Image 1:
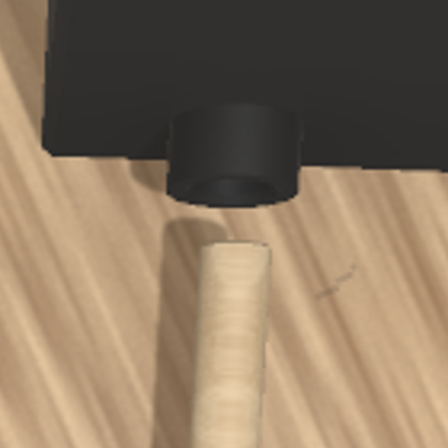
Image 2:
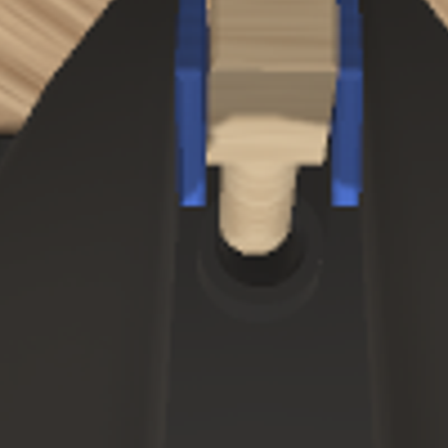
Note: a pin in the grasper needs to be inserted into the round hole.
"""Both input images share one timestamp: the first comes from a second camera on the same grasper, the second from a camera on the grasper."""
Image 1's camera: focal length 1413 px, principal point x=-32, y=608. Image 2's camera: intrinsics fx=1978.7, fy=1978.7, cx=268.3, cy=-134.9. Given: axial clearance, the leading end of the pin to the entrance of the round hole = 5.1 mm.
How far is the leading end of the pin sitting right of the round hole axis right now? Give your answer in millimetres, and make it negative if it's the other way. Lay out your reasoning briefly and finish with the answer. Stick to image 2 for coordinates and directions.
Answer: Tip at x=254, y=221, round hole at x=260, y=242
Gap along the axis ≈ 5.1 mm
Pushed straight in, it lands at x=253, y=237
Its miss has a component of 8.2 px left
Scale that way ≈ 9.93 px/mm
Offset = 8.2 / 9.93 = 0.8 mm
Answer: -0.8

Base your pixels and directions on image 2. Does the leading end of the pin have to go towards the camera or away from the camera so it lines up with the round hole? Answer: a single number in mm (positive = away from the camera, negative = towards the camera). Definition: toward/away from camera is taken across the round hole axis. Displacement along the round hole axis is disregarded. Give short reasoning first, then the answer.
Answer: Image 2: tip at x=254, y=221, round hole at x=260, y=242
Image 1: tip at x=236, y=246, round hole at x=231, y=192
Let g be the gap along the axis, d the offset away from image 2's camera, and s the offset to the right in image 2
s ≈ -0.8 mm
In image 2 it looks 2.0 mm out along the axis: 0.31 g + 0.95 d + 0.01 s = 2.0
In image 1 it looks 5.1 mm out along the axis: 0.97 g + 0.24 d - 0.06 s = 5.1
Solving: g = 5.1 mm, d = 0.5 mm
Answer: -0.5

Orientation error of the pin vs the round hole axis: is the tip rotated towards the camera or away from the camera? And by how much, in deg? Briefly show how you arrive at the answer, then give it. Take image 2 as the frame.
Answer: If it were straight, the pin would be seen about 18° from end-on
It's seen about 20° from end-on
Its tail end leans 20 - 18 = 2° away from the camera, so its tip points towards the camera
Answer: 2° towards
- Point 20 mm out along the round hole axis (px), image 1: x=220, y=398
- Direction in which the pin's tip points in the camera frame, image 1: [0.05, -1.00, -0.06]
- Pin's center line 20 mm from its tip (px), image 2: x=261, y=145
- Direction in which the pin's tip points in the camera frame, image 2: [-0.04, 0.49, 0.87]
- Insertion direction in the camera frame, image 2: [-0.03, 0.48, 0.88]
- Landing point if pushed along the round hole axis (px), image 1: x=238, y=194

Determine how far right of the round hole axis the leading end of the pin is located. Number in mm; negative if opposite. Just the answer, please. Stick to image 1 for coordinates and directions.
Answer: 0.7

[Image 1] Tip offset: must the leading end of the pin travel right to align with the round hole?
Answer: No
